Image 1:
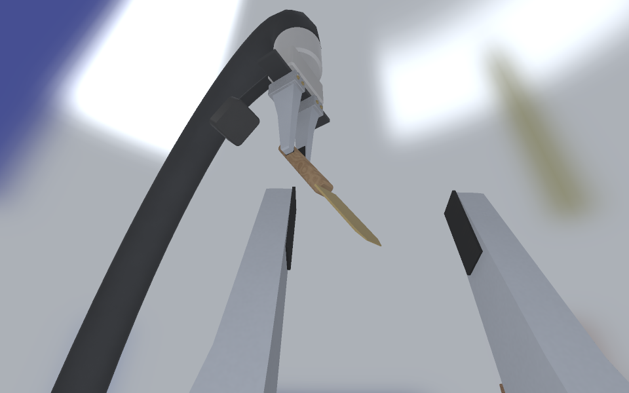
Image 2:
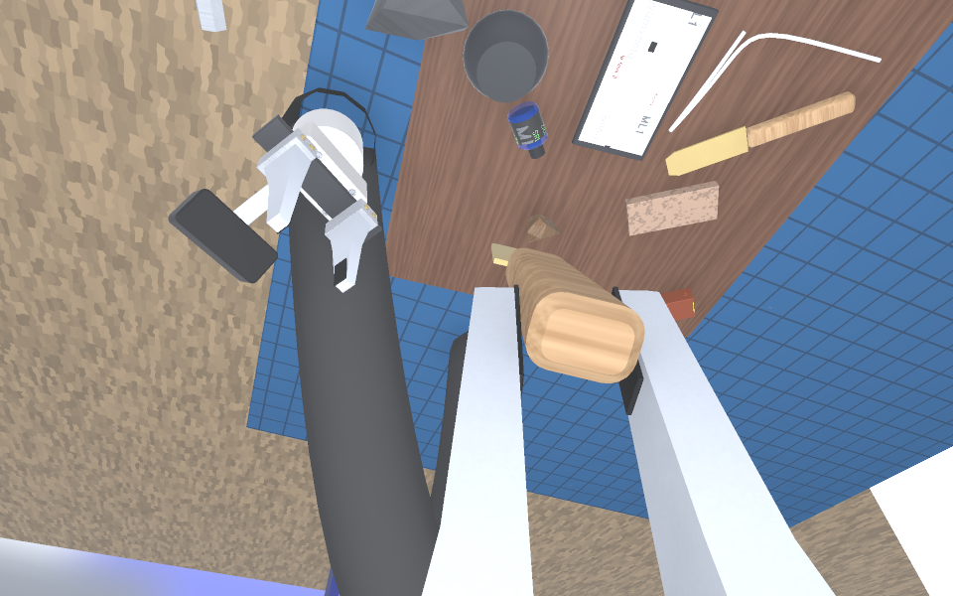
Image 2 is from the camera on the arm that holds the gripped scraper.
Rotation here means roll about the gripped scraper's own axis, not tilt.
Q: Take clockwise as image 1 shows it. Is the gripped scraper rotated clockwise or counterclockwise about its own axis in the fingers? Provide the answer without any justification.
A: counterclockwise
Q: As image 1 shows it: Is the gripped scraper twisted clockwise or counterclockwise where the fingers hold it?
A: counterclockwise
